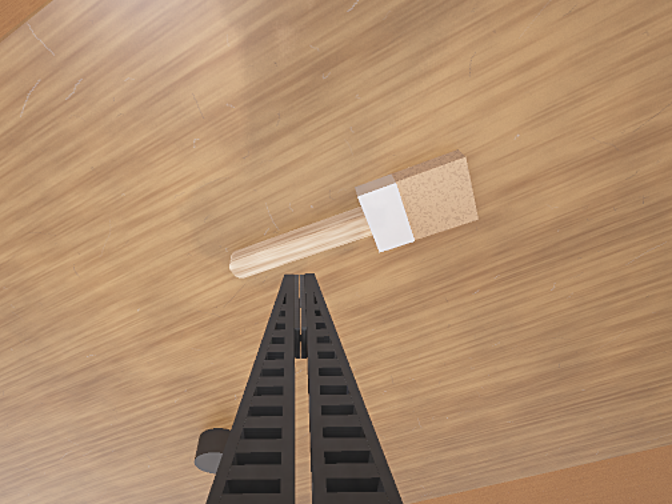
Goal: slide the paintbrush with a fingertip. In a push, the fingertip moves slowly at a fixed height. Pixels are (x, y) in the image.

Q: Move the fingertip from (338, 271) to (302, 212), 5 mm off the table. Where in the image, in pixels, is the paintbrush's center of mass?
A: (369, 219)

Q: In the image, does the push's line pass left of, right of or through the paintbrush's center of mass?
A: Left of it

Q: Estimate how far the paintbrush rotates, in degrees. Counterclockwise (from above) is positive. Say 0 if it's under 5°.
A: -27
